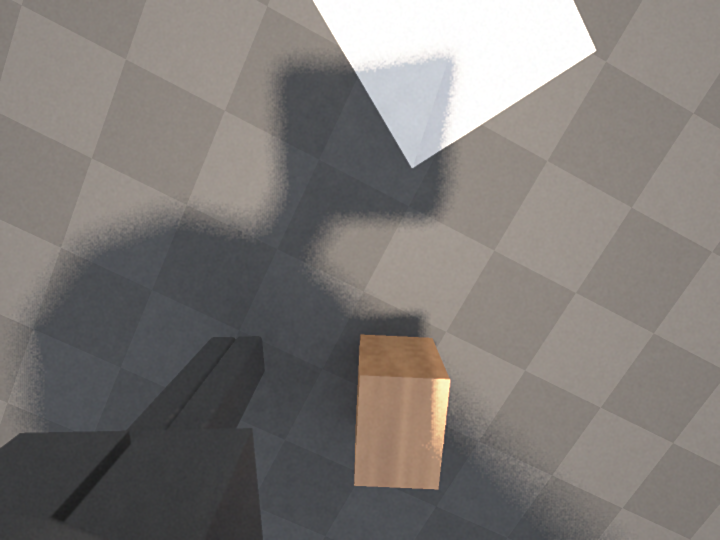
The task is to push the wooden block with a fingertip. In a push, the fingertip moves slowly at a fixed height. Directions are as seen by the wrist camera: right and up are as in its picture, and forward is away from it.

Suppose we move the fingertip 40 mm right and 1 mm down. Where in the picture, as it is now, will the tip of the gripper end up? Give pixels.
[378, 357]

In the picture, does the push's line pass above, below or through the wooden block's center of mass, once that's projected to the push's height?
Above it

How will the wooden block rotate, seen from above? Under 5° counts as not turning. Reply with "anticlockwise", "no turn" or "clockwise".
clockwise

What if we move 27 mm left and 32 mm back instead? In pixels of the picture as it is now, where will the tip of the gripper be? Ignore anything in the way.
[66, 384]

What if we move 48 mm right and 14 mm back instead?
[412, 364]

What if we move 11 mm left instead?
[202, 353]
